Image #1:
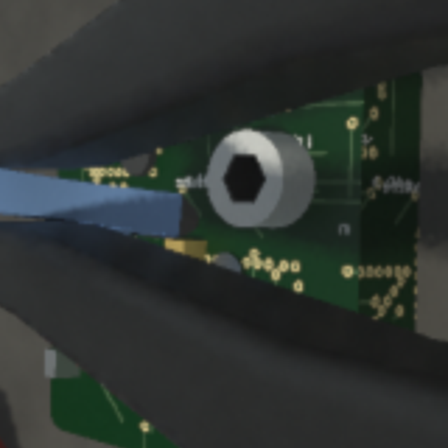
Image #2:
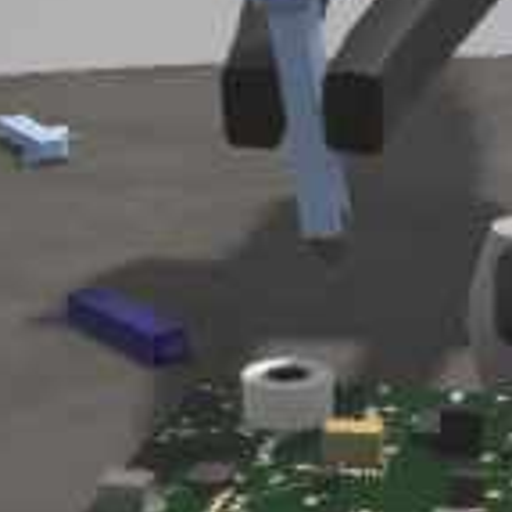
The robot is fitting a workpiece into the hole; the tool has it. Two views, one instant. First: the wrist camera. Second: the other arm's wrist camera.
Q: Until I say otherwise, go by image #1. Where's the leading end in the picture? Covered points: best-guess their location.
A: (192, 220)

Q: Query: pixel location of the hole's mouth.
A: (243, 178)

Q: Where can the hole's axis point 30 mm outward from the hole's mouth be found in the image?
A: (102, 172)

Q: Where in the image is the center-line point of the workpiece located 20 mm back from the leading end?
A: (78, 203)

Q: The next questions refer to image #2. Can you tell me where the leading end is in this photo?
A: (332, 260)

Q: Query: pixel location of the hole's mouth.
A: (287, 373)

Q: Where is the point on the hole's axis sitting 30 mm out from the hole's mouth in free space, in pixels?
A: (282, 203)

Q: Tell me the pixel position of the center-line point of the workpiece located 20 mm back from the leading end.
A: (315, 150)

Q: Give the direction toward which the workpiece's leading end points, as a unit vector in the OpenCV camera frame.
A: [0.13, 0.87, 0.47]

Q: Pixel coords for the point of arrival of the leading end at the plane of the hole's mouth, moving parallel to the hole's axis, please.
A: (334, 362)

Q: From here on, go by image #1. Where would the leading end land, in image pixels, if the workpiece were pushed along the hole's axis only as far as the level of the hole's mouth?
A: (277, 221)

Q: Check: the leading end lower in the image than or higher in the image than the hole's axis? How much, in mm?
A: 6.6 mm lower

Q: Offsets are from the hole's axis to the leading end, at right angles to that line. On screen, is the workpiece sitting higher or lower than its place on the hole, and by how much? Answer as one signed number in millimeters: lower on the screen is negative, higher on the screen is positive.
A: -6.6 mm

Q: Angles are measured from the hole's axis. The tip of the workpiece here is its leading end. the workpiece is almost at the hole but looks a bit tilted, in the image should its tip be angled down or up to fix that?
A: its tip should be angled up.

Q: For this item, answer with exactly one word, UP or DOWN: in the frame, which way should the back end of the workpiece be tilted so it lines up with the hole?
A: DOWN

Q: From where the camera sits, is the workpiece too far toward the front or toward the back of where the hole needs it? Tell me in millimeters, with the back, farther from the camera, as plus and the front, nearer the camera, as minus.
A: -6.9 mm

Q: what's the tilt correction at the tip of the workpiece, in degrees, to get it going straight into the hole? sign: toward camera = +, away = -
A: -7.3°

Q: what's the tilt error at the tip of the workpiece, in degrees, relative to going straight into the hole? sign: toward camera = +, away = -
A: +7.3°

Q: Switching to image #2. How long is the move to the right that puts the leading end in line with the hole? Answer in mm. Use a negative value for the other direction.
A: -8.1

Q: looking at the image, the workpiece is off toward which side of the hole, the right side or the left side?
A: the right side
